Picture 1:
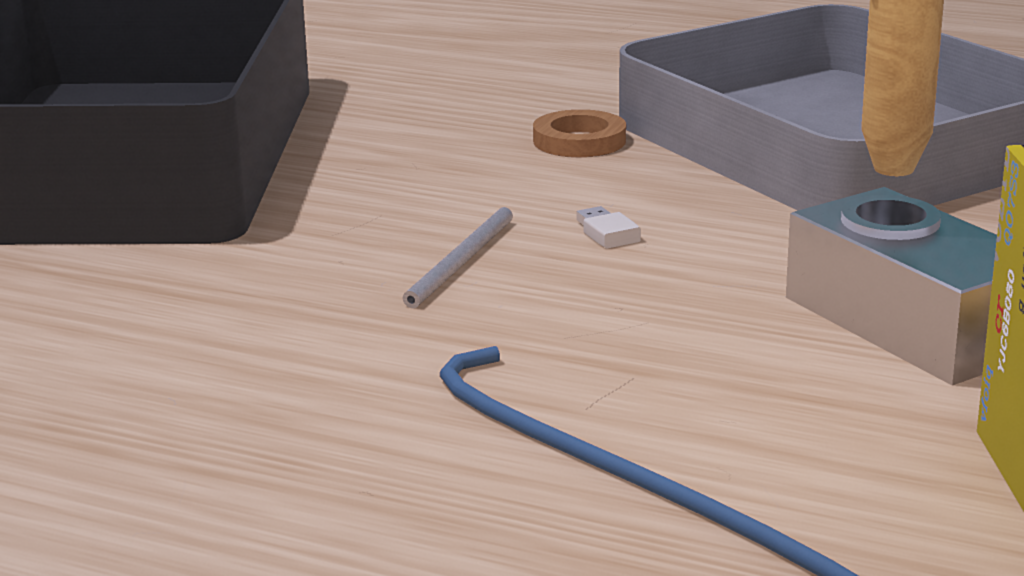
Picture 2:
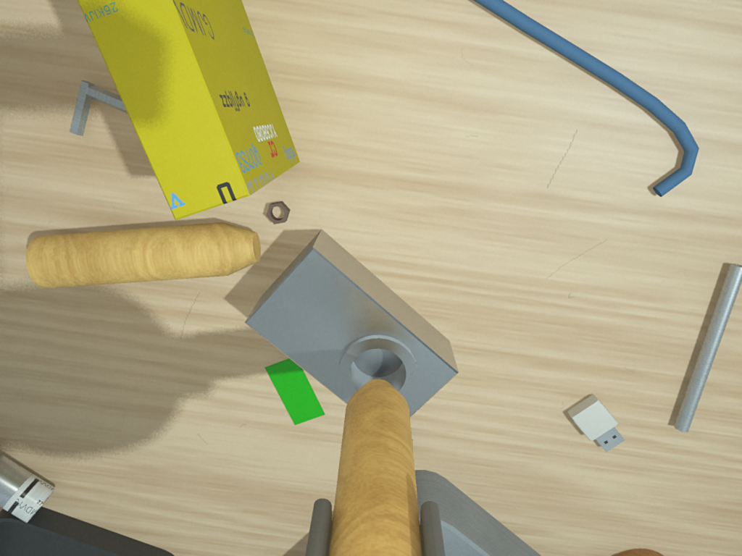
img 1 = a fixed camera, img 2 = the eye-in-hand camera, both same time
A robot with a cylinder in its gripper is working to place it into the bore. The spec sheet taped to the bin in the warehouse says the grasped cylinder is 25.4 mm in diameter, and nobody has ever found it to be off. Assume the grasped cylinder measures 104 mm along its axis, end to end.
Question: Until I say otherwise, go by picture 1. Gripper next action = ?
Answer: It's lined up and straight, so guide it straight in.
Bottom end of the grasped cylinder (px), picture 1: [894, 169]
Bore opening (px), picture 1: [891, 212]
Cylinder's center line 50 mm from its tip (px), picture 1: [904, 36]
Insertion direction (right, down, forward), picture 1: [0.02, 0.91, 0.41]
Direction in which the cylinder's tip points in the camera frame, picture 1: [0.02, 0.91, 0.41]
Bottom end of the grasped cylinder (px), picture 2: [377, 393]
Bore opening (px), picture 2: [377, 374]
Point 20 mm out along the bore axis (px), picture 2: [377, 397]
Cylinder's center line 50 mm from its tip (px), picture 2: [376, 471]
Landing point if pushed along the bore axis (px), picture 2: [378, 374]
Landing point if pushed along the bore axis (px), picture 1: [890, 212]
